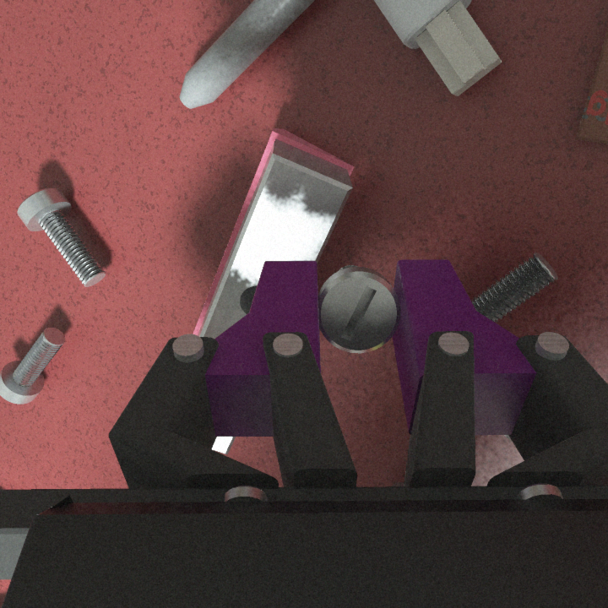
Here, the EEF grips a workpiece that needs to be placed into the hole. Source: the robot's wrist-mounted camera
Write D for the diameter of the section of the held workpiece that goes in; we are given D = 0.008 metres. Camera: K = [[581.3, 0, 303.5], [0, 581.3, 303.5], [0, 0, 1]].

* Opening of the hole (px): (257, 302)
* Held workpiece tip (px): (350, 281)
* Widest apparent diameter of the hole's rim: 35 px
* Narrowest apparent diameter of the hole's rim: 31 px
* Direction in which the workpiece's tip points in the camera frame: [0.04, -0.22, 0.97]
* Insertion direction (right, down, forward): [-0.01, -0.44, 0.90]
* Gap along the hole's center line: 8.0 mm
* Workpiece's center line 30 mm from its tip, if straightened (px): (363, 346)
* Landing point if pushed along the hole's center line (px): (348, 268)
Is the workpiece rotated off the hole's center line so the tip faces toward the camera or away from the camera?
Away
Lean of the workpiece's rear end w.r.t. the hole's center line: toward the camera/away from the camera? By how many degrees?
Toward, 13°
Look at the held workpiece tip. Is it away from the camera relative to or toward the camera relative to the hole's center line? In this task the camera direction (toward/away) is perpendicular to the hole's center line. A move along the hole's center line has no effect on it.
Toward
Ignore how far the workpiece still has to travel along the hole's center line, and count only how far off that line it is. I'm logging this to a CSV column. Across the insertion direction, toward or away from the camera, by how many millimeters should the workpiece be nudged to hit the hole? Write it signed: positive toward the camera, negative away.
-8.9
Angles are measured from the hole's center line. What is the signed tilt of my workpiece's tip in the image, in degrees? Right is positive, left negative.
2°
